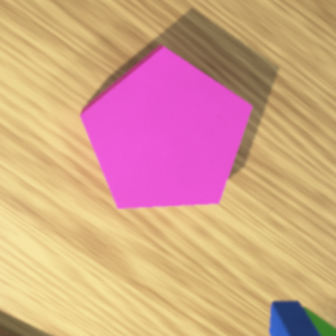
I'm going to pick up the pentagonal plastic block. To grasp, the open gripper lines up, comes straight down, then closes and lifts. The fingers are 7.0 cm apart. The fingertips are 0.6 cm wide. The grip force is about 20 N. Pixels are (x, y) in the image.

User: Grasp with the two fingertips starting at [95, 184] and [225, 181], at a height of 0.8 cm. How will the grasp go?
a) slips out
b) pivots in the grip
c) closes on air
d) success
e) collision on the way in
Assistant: d
